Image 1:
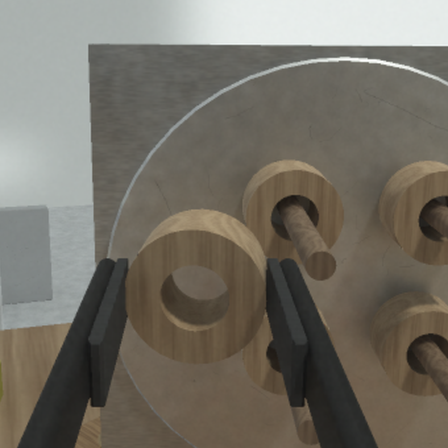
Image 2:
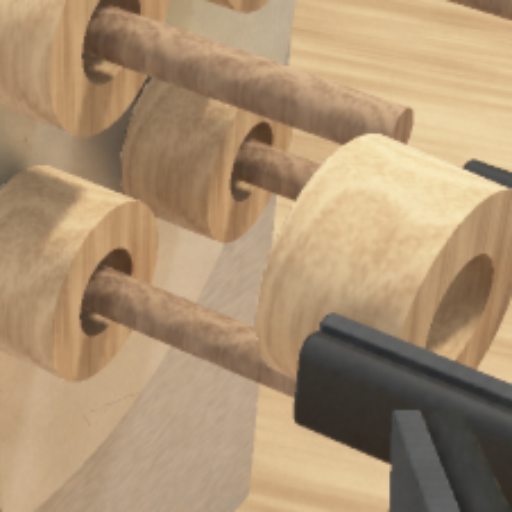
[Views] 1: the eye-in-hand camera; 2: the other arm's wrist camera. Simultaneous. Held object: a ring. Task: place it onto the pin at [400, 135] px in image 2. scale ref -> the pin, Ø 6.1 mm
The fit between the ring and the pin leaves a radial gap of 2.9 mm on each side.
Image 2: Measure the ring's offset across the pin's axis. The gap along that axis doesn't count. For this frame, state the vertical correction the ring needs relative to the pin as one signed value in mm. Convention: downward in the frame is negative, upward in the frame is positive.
+13.5 mm

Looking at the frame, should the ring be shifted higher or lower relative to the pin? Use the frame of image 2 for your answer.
Higher

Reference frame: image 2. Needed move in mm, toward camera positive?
-19.1 mm

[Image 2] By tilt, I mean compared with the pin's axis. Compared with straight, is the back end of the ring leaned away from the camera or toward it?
Toward the camera

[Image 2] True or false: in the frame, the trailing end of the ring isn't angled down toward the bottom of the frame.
False

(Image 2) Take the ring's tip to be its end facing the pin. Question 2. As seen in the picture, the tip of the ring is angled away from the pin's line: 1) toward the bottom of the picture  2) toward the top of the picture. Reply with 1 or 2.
2
